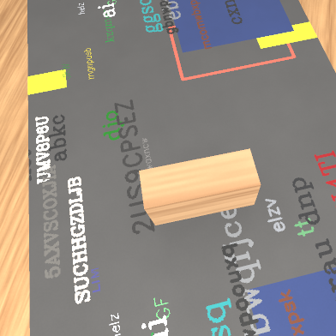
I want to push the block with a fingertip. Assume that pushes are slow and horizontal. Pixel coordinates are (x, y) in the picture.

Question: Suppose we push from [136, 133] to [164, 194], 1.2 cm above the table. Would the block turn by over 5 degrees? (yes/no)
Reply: yes
